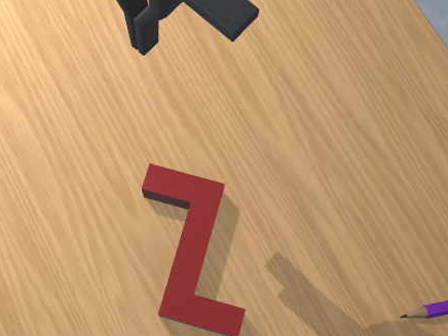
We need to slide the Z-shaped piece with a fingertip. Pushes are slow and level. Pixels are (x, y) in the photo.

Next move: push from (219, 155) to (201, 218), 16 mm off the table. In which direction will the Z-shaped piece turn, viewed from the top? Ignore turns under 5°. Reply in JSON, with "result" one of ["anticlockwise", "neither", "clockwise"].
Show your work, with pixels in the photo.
In the photo, it goes mostly down.
The center of mass is at (192, 250).
The push's line passes through the center of mass.
Pushing down, through the center of mass, slides it with almost no turn.
Answer: {"result": "neither"}
